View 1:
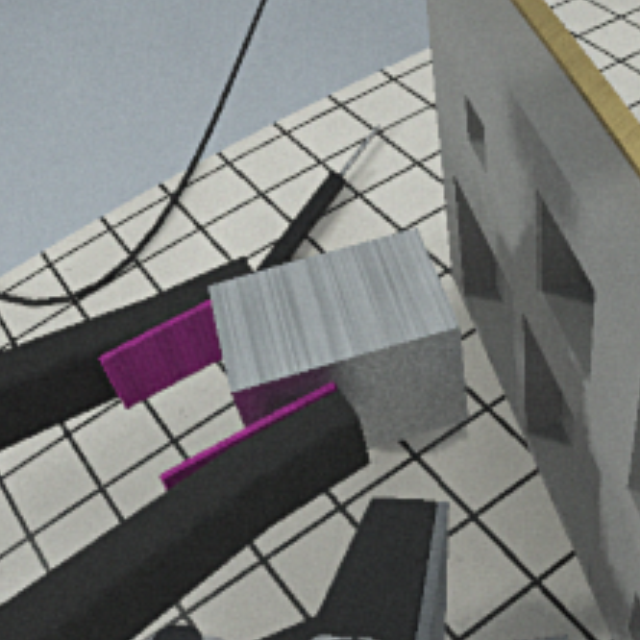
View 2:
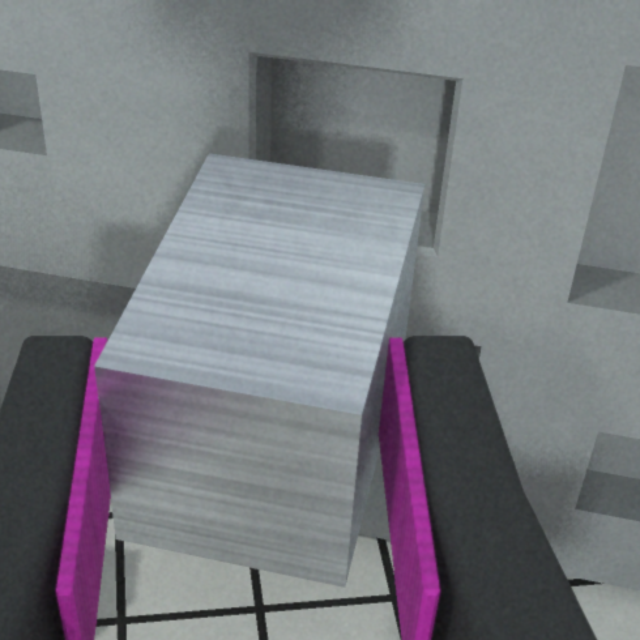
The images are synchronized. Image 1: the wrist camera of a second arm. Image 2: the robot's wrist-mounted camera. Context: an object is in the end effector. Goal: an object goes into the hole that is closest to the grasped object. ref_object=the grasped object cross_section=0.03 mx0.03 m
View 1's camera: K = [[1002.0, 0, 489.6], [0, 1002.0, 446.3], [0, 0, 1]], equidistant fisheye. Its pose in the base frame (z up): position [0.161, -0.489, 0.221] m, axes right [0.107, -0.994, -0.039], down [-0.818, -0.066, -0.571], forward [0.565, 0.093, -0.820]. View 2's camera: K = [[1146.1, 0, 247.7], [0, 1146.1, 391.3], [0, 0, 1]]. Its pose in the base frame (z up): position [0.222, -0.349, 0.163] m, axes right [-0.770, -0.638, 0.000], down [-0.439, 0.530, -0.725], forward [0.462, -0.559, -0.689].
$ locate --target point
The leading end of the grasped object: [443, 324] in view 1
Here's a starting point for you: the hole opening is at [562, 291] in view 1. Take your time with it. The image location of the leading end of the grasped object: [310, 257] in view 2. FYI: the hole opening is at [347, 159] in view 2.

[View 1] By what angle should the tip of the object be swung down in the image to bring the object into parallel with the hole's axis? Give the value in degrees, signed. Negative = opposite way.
0
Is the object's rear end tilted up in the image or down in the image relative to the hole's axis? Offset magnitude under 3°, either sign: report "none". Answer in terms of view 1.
none
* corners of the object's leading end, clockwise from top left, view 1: [417, 227], [460, 326], [468, 419], [429, 322]
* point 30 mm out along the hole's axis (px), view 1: [430, 327]
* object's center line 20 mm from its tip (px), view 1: [352, 350]
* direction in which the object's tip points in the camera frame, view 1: [0.95, -0.28, 0.15]
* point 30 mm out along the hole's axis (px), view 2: [306, 268]
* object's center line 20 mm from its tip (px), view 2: [278, 345]
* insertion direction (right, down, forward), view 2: [0.26, -0.67, 0.70]
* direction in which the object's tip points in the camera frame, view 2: [0.26, -0.67, 0.70]
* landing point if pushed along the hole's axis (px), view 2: [347, 159]
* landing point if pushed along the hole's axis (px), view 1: [562, 291]
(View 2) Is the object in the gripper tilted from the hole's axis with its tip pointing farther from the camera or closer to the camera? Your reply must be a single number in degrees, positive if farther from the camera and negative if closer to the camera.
0
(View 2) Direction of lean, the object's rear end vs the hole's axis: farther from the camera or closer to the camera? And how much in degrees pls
0°
